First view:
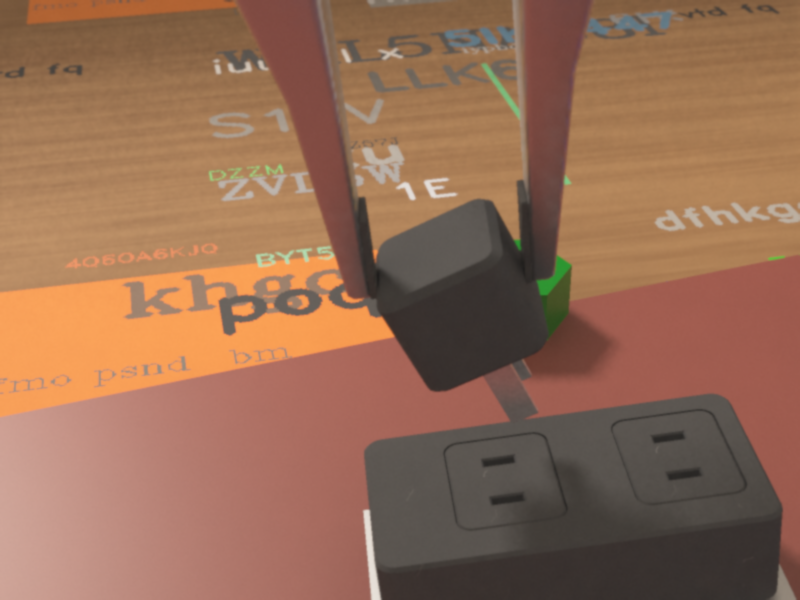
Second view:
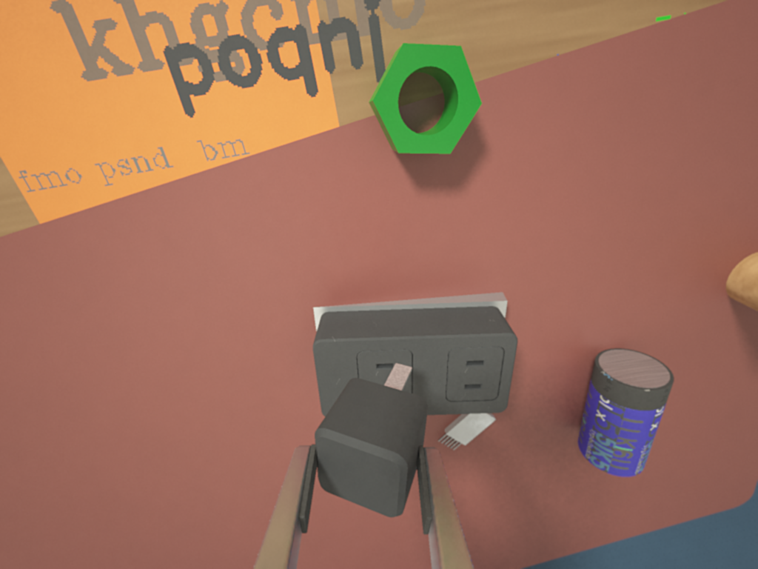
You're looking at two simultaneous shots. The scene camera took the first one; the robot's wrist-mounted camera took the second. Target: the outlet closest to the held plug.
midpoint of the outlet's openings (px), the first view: (503, 479)
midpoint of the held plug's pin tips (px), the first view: (522, 398)
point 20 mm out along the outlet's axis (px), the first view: (497, 406)
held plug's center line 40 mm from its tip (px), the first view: (441, 262)
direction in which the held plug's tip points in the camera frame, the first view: [0.46, 0.73, 0.50]
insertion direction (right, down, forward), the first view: [0.11, 0.84, 0.54]
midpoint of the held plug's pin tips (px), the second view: (403, 379)
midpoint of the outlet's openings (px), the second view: (385, 378)
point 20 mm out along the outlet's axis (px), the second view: (386, 413)
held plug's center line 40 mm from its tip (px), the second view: (361, 466)
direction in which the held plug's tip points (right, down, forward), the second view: [0.35, -0.41, 0.84]
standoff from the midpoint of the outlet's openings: 13.1 mm
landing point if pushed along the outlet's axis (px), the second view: (400, 358)
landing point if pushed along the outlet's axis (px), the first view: (525, 445)
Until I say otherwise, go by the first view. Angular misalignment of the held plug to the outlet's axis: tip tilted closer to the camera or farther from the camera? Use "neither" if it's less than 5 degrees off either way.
neither
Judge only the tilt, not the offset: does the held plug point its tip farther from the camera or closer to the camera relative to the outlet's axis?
farther
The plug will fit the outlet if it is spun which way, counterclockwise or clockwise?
counterclockwise
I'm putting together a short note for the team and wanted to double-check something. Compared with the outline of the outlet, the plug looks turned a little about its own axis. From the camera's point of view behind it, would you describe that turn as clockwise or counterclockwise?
Clockwise
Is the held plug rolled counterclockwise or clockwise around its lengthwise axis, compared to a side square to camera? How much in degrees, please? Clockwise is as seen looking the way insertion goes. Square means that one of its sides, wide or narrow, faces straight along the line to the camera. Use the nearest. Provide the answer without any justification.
clockwise, 13 degrees
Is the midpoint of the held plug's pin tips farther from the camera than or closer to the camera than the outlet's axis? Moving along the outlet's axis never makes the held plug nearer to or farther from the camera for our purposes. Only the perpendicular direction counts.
farther
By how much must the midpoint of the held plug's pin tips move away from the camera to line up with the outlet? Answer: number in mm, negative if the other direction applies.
-11.0
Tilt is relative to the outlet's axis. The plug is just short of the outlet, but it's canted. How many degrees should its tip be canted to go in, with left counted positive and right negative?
+21°
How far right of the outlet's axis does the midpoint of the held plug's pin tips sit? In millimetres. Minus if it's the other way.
+5.5
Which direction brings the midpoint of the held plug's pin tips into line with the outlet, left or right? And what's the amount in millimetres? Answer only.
left, 5.5 mm
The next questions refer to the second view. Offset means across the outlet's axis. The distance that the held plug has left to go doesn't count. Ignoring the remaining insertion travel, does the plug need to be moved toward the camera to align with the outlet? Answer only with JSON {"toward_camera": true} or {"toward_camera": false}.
{"toward_camera": false}
